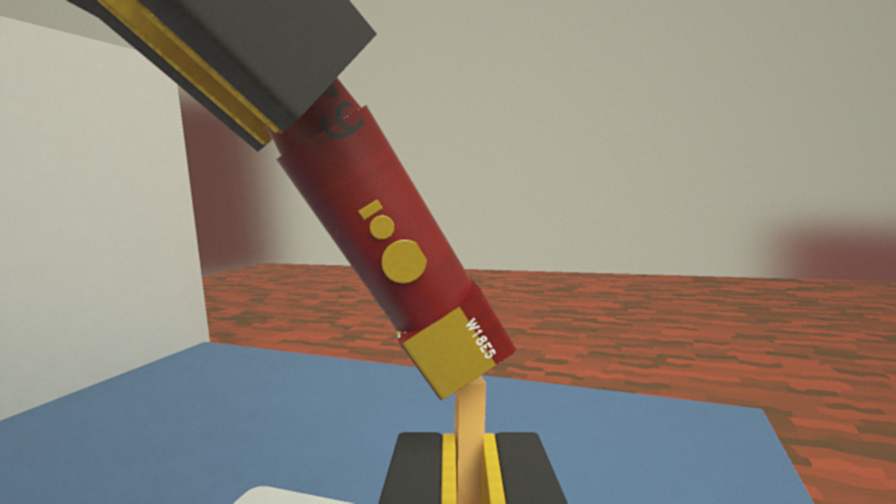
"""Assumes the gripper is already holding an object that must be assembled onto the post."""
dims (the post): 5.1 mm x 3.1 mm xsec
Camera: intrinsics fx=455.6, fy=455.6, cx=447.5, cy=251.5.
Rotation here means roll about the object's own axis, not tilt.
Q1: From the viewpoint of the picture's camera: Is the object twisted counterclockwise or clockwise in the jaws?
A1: Clockwise
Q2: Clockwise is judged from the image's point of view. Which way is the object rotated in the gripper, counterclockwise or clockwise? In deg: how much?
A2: Clockwise, 18.4 degrees
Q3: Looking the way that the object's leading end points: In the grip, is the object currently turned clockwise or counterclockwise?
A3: Clockwise
